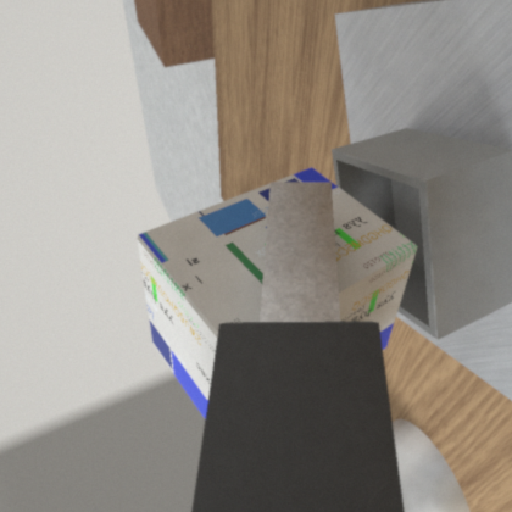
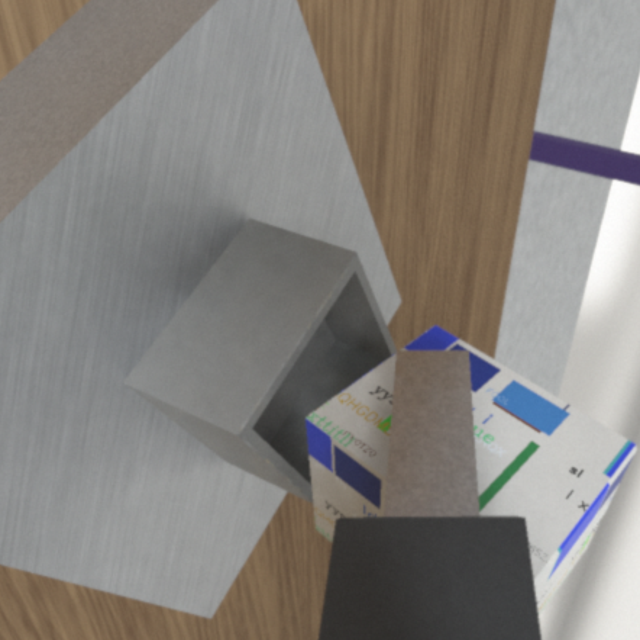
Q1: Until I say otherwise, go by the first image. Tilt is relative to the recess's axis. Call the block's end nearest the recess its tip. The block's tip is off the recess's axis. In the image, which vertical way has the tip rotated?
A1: Up
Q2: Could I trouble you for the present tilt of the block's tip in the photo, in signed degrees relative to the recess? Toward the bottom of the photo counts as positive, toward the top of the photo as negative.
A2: -6°
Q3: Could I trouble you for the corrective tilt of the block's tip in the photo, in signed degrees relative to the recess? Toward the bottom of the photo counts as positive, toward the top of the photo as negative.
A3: +6°
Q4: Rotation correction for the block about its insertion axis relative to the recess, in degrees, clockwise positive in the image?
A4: -22
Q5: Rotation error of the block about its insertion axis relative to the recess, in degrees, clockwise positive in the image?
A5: +22
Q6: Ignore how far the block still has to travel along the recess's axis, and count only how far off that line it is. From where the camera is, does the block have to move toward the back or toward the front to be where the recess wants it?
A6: back
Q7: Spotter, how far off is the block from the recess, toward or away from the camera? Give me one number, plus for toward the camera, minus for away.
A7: +4.4 mm
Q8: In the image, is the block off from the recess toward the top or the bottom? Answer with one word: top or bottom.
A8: bottom
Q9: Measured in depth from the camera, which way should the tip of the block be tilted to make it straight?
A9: Toward the camera
